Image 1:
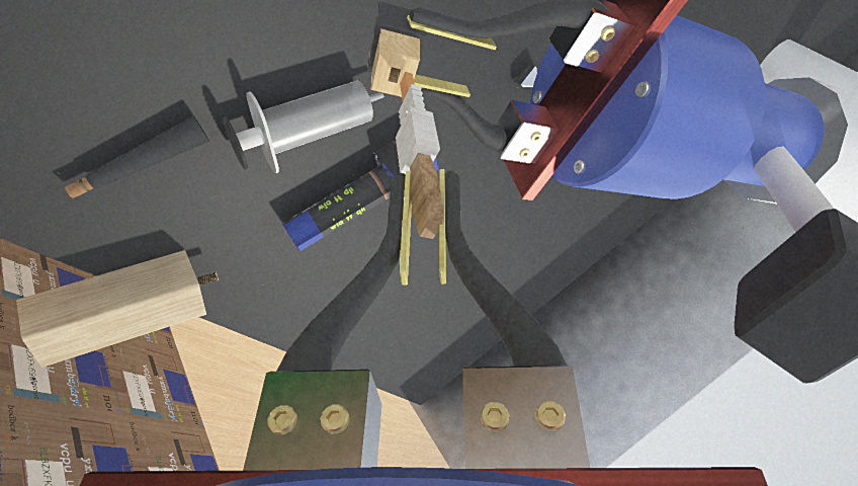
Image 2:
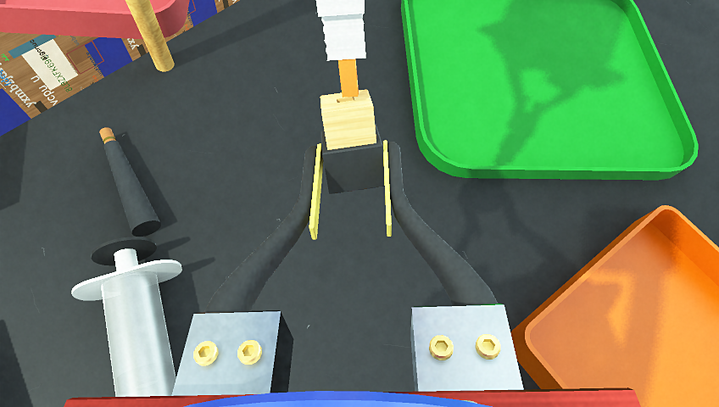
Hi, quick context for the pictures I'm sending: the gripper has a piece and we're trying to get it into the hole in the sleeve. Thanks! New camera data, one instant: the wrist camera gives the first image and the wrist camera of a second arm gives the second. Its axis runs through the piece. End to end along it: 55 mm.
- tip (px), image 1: [406, 78]
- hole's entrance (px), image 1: [394, 75]
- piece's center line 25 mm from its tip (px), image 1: [415, 136]
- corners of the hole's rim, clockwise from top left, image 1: [391, 66], [401, 69], [397, 83], [387, 81]
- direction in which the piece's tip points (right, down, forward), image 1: [-0.12, -0.77, 0.62]
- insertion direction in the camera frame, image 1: [-0.01, -0.77, 0.64]
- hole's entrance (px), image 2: [345, 99]
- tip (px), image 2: [350, 94]
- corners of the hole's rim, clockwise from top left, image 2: [336, 98], [353, 96], [354, 100], [337, 102]
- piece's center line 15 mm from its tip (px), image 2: [344, 35]
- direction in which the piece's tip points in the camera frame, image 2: [0.08, 0.75, 0.66]
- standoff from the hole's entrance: 2 mm
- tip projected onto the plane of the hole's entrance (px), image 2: [351, 103]
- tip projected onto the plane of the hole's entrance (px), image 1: [406, 73]
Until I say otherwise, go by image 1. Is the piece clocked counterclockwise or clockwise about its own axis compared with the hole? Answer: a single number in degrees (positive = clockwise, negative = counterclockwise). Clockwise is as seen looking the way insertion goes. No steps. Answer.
+8.1
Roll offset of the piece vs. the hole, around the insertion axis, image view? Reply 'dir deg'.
cw 8.1
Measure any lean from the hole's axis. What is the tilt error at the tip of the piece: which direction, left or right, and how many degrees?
Left, 6.5°
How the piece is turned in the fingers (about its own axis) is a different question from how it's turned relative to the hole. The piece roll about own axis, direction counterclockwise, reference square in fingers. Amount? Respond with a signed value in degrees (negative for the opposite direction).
-28.3
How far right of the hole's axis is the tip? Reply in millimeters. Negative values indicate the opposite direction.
+3
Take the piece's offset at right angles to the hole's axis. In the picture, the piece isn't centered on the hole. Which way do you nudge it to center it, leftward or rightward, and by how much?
Leftward, 3 mm
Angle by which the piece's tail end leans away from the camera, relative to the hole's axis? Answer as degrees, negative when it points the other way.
+0.6
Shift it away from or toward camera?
Away
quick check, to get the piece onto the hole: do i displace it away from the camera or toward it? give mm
away from the camera, 1 mm
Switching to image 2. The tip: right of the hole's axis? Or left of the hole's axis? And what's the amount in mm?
1 mm right
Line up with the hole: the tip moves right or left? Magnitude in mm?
1 mm left
